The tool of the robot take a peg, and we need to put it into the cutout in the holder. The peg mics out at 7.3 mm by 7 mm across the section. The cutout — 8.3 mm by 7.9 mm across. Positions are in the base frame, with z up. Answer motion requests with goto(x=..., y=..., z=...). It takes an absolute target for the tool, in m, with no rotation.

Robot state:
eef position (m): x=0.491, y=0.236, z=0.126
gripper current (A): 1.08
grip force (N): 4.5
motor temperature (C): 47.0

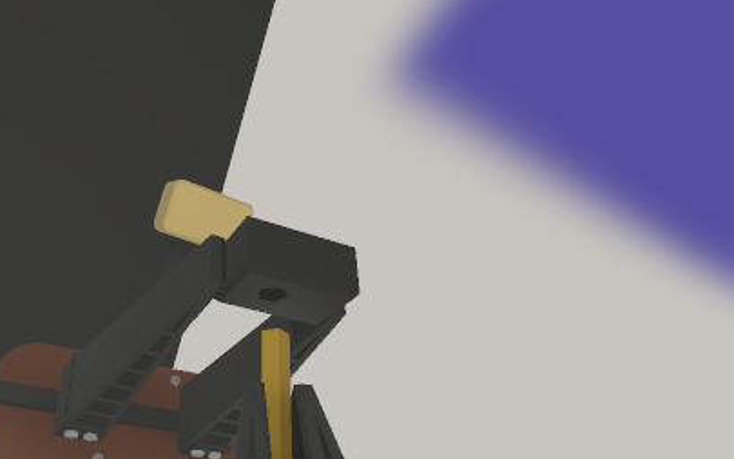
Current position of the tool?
x=0.491, y=0.236, z=0.126

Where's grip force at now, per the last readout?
4.5 N
